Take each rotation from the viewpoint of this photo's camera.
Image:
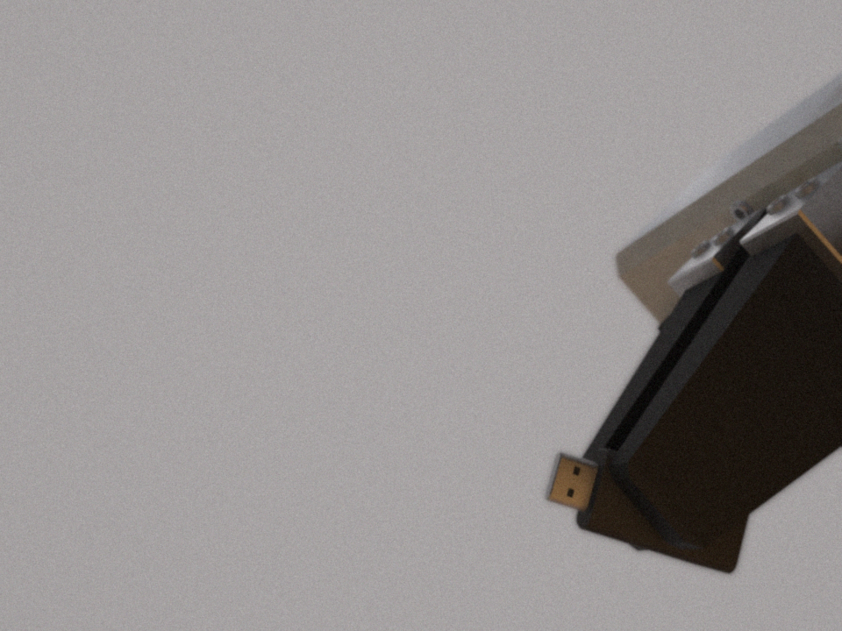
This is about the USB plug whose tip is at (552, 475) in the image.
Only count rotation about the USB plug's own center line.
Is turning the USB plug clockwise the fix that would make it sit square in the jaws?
no

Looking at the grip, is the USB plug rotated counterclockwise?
no
